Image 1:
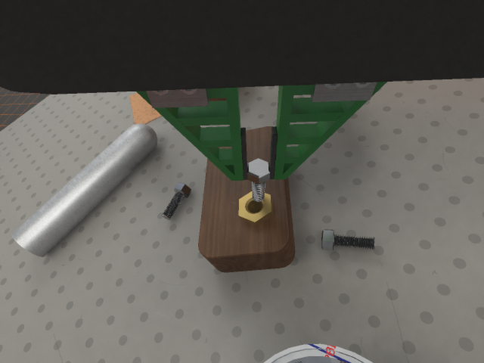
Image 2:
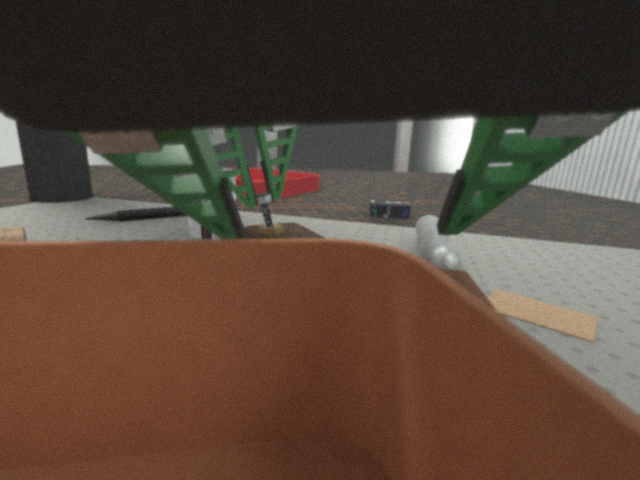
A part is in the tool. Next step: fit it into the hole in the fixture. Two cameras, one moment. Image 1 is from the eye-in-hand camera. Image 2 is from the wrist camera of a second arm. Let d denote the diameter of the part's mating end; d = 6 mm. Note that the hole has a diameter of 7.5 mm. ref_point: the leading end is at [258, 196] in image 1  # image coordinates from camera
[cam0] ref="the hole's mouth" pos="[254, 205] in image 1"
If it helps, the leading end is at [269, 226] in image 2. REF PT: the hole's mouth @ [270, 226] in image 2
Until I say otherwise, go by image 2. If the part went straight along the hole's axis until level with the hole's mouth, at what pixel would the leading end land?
[269, 227]

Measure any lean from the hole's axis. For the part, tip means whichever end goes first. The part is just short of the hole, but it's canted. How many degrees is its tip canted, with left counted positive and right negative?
-13°

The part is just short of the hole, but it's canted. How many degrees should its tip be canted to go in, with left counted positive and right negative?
+13°

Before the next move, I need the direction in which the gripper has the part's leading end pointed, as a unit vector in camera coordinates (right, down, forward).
[0.17, 0.91, 0.38]

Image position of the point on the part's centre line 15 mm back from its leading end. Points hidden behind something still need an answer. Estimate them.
[264, 205]

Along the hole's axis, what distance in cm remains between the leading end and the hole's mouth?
0.08 cm

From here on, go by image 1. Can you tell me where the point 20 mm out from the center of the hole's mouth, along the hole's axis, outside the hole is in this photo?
[243, 181]

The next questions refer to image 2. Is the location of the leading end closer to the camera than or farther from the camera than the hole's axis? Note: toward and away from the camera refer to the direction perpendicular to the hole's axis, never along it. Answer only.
Closer

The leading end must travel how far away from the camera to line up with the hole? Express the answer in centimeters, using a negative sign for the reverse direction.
+0.43

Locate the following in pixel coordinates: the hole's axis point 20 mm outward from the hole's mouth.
[270, 197]

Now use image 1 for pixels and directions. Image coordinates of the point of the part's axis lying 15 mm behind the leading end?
[258, 178]

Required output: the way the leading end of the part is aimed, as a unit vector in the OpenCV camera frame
[0.04, 0.58, 0.81]

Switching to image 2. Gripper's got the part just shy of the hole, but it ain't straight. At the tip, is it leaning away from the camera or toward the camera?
Away

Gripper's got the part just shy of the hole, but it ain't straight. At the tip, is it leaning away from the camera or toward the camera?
Away

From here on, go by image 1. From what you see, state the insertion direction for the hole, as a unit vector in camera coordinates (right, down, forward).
[0.28, 0.56, 0.78]

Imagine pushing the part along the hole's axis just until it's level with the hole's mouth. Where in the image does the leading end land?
[258, 197]
